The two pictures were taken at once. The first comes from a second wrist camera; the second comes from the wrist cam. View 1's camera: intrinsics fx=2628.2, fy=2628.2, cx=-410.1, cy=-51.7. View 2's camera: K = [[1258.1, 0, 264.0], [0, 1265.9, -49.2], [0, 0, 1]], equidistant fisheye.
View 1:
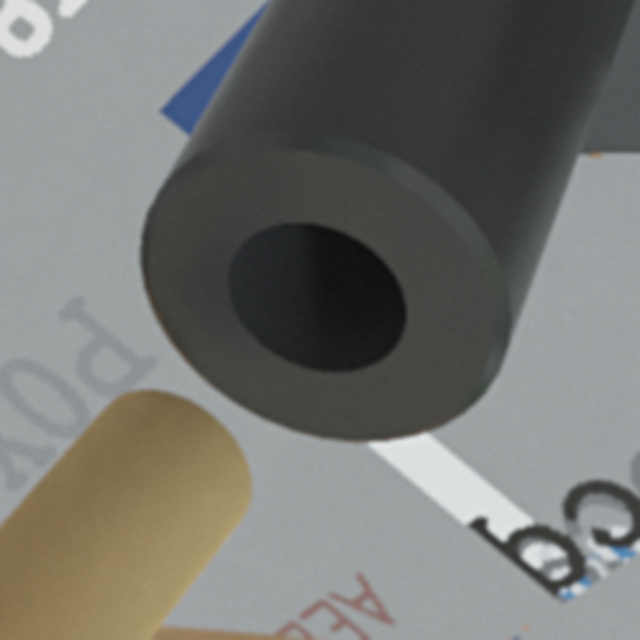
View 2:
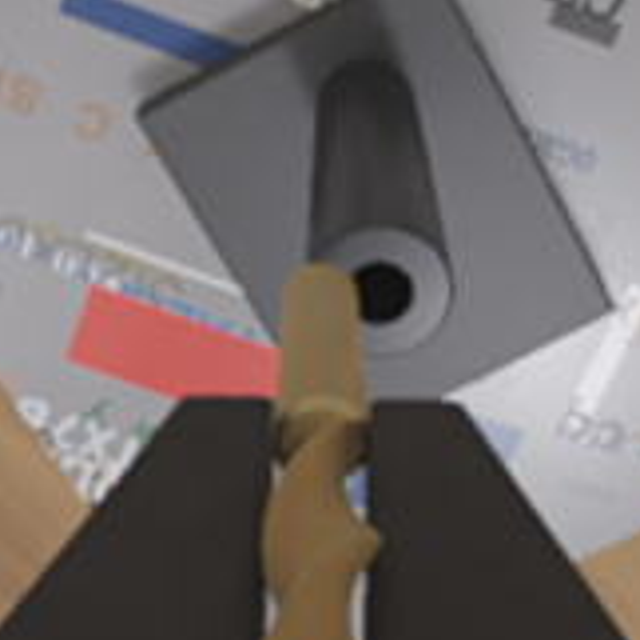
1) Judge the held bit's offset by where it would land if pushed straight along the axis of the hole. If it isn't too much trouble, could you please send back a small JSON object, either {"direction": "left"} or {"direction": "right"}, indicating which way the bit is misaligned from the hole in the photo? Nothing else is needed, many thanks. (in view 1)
{"direction": "left"}
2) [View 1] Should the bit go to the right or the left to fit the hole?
It should go to the right.
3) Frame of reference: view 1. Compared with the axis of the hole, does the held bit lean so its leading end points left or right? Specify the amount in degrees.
Right, 8 deg
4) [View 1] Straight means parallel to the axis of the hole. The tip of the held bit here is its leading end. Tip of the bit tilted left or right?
Right
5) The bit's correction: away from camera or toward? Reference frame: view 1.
Toward the camera.
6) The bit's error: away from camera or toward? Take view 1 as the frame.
Away from the camera.
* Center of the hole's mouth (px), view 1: [315, 298]
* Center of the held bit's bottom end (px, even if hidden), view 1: [179, 455]
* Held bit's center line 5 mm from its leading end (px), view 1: [102, 548]
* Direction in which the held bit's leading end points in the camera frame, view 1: [0.59, -0.38, 0.71]
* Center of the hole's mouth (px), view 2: [379, 293]
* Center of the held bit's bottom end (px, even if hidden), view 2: [320, 295]
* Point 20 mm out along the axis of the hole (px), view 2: [388, 441]
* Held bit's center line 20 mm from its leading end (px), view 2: [321, 406]
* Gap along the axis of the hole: 4 mm
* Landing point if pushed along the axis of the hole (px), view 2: [320, 271]
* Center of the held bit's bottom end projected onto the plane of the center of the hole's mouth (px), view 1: [219, 375]
